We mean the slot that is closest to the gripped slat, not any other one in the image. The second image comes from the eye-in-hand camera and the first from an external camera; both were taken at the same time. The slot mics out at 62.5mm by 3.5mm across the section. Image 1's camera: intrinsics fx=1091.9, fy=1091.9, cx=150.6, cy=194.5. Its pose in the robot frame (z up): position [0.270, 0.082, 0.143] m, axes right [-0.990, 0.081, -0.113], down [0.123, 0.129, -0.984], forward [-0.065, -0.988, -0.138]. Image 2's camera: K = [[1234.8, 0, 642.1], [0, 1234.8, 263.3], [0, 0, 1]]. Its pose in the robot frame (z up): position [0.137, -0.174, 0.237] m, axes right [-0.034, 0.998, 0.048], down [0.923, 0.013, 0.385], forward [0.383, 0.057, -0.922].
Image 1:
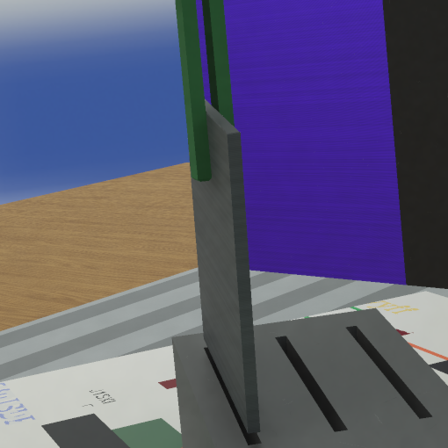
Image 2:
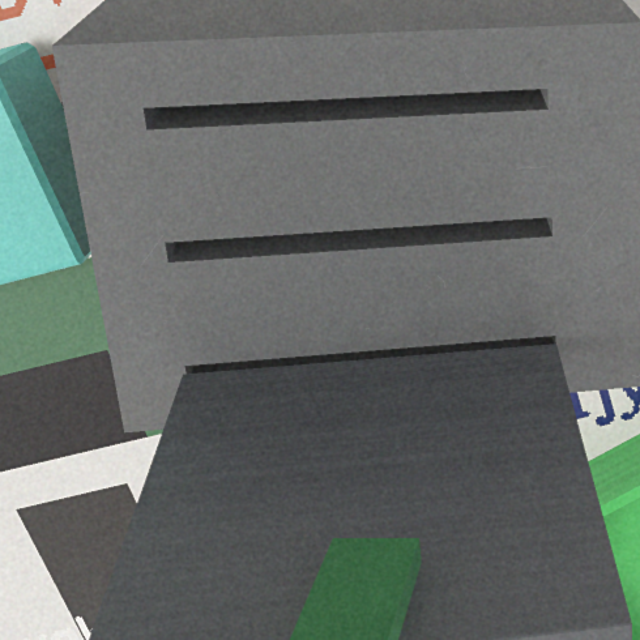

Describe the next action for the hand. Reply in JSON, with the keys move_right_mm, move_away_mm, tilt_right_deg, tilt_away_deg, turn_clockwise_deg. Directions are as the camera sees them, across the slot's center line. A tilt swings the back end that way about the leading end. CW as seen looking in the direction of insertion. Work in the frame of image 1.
{"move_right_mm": -0.1, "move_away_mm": -0.1, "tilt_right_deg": -1, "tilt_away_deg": 0, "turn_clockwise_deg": 0}
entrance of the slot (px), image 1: (229, 390)
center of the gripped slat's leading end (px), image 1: (229, 381)
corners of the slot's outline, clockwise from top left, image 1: (203, 347), (214, 346), (261, 443), (248, 445)
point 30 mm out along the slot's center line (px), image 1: (221, 289)
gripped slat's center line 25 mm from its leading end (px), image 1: (223, 296)
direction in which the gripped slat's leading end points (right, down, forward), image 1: [0.09, 0.96, 0.27]
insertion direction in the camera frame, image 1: [0.10, 0.96, 0.27]
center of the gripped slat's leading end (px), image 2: (375, 366)
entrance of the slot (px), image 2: (375, 359)
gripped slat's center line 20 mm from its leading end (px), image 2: (372, 423)
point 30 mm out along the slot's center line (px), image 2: (372, 449)
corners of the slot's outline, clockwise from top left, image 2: (184, 365), (555, 335), (556, 353), (187, 384)
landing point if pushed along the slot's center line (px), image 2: (375, 359)
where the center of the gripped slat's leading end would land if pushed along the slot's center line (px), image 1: (230, 390)
